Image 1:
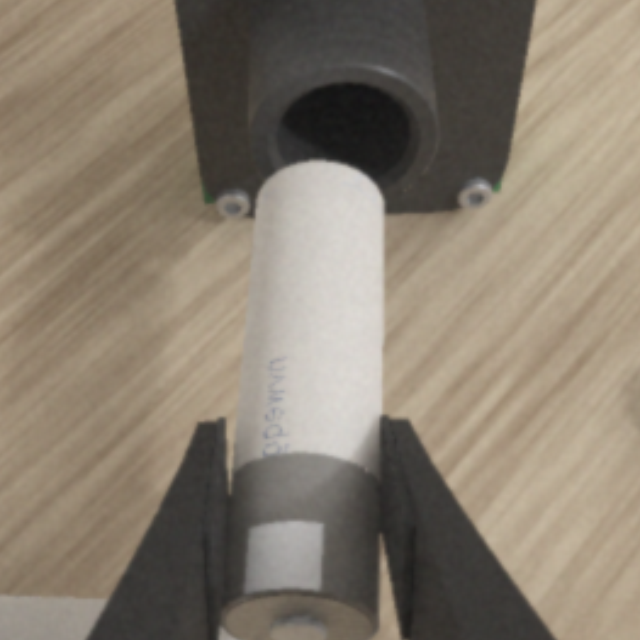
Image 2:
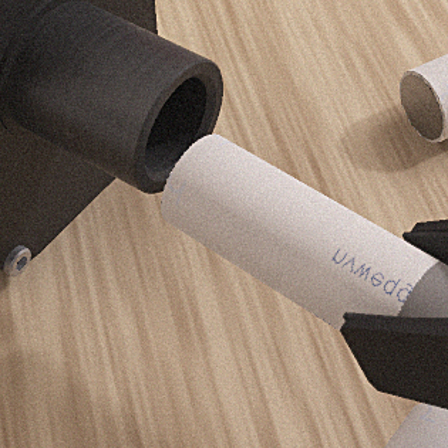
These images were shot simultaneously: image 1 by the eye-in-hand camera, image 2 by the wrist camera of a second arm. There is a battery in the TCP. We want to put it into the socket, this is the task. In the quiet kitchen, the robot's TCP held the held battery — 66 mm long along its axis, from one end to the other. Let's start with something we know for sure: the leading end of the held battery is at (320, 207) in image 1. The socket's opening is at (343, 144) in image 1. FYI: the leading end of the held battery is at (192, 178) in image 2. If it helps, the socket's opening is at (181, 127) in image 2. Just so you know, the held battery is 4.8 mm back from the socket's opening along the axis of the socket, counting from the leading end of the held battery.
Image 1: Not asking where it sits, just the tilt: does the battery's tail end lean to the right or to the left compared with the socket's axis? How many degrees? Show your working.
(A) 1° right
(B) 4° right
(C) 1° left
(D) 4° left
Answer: Tip at (320, 207)
50 mm back along its center line: (304, 510)
If it were straight, that would be at (332, 511)
The difference has a component of 27.7 px to the left
At about 8.36 px/mm, that's 27.7 / 8.36 = 3.3 mm
Its tail end leans asin(3.3 / 50) = 4° that way, so its tip points to the right
Answer: D
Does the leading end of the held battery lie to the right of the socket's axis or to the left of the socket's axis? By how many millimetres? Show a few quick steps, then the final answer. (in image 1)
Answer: Tip at (320, 207), socket at (343, 144)
Gap along the axis ≈ 4.8 mm
Pushed straight in, it lands at (319, 184)
Its miss has a component of 26.6 px to the left
Scale that way ≈ 7.01 px/mm
Offset = 26.6 / 7.01 = 3.8 mm
Answer: 3.8 mm left
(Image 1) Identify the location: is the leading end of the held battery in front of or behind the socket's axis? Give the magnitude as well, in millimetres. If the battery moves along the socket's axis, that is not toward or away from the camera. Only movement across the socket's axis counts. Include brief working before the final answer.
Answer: Image 1: tip at (320, 207), socket at (343, 144)
Image 2: tip at (192, 178), socket at (181, 127)
Let g be the gap along the axis, d the offset away from image 1's camera, and s the offset to the right in image 1
s ≈ -3.8 mm
In image 1 it looks 8.5 mm out along the axis: 0.67 g + 0.74 d + 0.01 s = 8.5
In image 2 it looks 6.0 mm out along the axis: 0.9 g + 0.36 d + 0.25 s = 6.0
Solving: g = 4.9 mm, d = 7.1 mm
Answer: 7.1 mm behind
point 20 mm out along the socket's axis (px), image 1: (350, 250)
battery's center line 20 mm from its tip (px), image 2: (280, 230)
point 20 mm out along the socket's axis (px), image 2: (273, 174)
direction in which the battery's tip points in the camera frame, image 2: [-0.81, -0.41, 0.42]
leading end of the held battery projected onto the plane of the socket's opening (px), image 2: (172, 167)
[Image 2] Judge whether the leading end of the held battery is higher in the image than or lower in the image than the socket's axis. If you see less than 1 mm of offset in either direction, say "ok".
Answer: lower
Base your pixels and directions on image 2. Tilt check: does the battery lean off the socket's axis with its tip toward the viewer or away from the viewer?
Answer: away
